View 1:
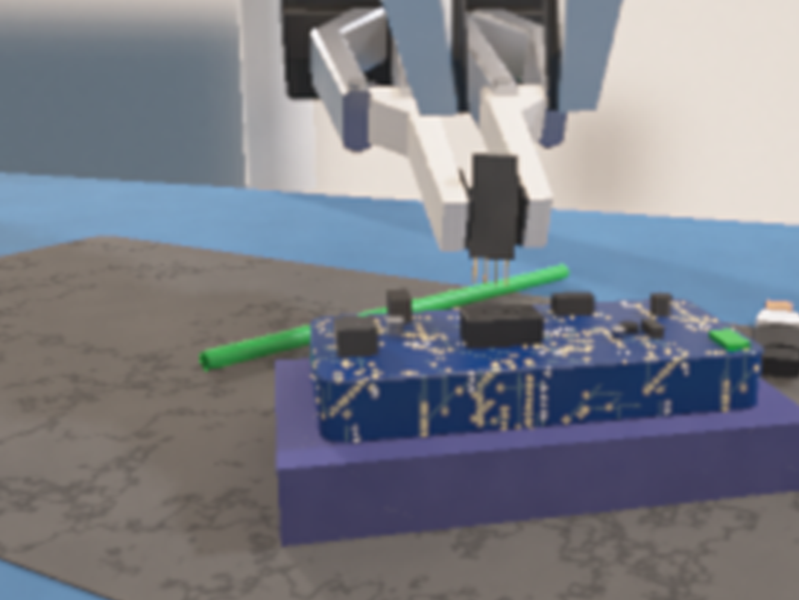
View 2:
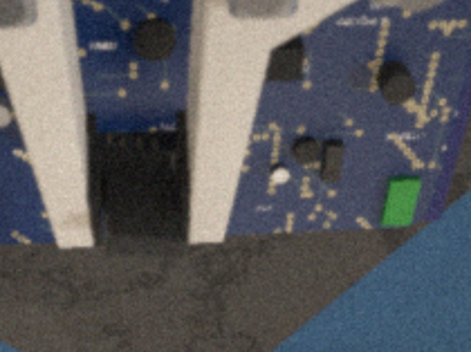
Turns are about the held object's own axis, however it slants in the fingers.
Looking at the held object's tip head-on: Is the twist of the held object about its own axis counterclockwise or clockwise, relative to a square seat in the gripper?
Counterclockwise
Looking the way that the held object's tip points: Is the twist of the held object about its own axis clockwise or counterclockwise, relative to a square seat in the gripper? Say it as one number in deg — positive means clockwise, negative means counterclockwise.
9.8
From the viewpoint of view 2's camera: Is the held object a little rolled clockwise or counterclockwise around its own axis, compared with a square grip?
Clockwise
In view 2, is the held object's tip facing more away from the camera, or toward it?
Away
